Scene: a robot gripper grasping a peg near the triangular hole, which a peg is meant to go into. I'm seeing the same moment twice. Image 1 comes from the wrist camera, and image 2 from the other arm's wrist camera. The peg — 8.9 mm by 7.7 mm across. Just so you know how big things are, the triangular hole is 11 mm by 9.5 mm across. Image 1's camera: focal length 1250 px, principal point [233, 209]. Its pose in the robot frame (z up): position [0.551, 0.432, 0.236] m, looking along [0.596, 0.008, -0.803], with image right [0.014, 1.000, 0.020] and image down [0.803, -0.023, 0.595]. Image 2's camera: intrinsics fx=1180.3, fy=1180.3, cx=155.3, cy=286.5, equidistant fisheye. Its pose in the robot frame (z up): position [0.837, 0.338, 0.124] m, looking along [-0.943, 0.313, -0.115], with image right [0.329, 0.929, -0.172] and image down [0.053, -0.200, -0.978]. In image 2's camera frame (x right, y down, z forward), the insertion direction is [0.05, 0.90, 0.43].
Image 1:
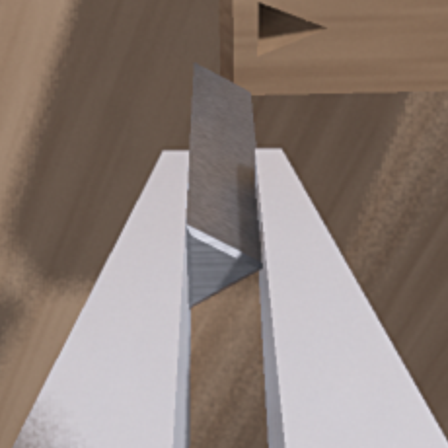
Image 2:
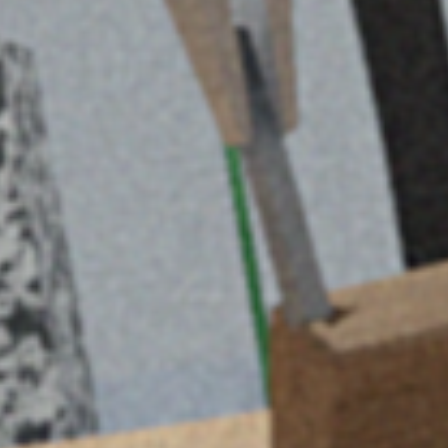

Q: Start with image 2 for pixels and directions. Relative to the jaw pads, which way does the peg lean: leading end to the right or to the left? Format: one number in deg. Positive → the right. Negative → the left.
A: 0

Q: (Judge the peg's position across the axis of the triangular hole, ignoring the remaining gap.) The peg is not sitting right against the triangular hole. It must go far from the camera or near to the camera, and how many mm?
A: Far from the camera, by 11.7 mm.

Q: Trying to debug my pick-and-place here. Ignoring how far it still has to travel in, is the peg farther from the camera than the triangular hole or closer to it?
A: Closer

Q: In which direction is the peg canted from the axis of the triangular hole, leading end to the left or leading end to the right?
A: right

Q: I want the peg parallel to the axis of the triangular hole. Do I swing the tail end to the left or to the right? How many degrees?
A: 16° right

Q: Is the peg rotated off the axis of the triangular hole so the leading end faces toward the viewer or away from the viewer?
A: toward

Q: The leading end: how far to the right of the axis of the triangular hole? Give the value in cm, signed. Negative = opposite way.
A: -0.42

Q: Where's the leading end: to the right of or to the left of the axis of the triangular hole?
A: left

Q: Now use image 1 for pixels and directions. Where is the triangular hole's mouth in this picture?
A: [281, 29]

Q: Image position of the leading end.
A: [213, 91]

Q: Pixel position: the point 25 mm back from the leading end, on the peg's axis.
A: [213, 150]

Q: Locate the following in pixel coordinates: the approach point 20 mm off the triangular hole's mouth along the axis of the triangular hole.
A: [288, 148]

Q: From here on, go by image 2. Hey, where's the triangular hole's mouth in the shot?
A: [332, 313]

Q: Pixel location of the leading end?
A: [310, 323]

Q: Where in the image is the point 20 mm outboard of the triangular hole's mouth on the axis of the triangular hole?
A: [333, 219]

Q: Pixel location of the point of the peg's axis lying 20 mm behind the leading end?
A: [282, 221]

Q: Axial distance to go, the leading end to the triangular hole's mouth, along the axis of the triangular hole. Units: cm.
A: 0.39 cm

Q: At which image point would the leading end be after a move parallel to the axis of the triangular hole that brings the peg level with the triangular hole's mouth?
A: [310, 341]

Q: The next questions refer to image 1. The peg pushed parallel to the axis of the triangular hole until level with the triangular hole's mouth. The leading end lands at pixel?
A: [213, 70]

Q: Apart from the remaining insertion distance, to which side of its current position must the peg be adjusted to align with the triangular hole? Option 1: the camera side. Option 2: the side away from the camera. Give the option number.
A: 1

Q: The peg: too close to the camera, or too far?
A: Too far
